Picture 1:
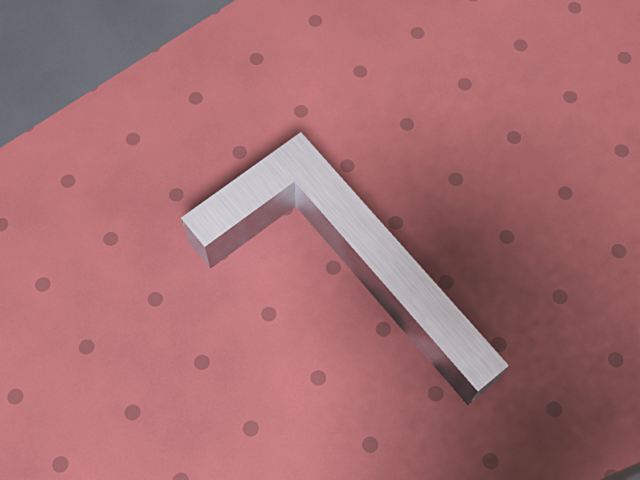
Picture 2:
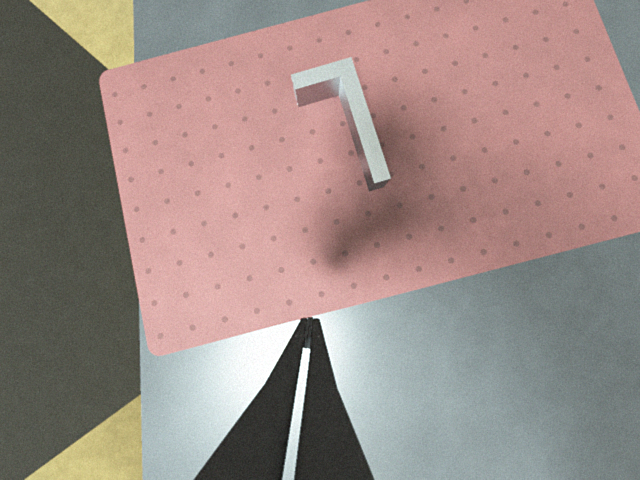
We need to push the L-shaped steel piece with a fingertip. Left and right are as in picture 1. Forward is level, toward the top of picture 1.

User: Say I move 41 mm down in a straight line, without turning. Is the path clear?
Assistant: Yes.
